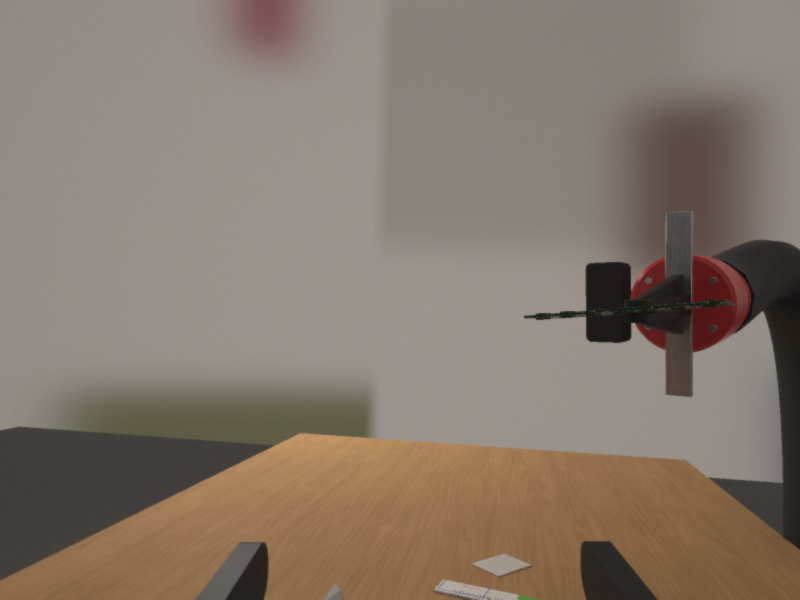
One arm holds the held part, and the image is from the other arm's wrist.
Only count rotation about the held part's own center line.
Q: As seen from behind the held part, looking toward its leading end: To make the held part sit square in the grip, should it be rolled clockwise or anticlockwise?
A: Anticlockwise
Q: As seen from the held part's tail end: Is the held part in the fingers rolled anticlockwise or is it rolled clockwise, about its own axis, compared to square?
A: Clockwise
